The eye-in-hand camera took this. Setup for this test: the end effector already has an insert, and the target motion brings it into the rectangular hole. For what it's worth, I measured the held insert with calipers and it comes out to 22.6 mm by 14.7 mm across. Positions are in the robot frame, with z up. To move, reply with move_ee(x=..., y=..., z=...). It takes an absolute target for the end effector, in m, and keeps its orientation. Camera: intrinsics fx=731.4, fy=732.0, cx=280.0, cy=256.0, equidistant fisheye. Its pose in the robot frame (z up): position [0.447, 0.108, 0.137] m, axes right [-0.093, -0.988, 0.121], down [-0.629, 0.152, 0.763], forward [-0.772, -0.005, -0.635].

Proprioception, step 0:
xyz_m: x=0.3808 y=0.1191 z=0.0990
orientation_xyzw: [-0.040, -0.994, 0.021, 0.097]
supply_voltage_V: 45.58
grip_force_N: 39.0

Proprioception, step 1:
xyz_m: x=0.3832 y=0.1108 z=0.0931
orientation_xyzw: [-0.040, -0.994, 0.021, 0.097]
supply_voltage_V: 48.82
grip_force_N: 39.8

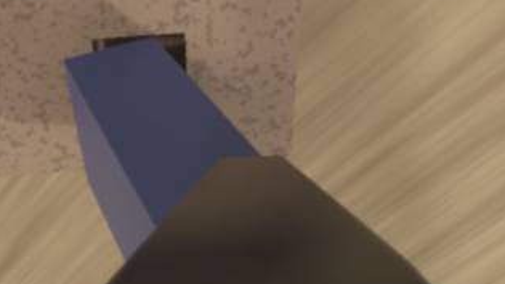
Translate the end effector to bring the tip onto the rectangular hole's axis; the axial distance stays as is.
move_ee(x=0.3826, y=0.1067, z=0.0931)
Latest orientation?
[-0.040, -0.994, 0.021, 0.097]
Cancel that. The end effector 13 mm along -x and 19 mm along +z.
move_ee(x=0.3702, y=0.1108, z=0.1121)
